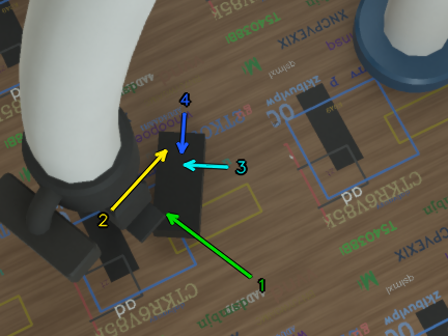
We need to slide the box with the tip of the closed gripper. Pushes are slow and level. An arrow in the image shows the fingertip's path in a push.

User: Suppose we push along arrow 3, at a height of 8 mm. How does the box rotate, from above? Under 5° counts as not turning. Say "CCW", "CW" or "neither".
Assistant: CCW
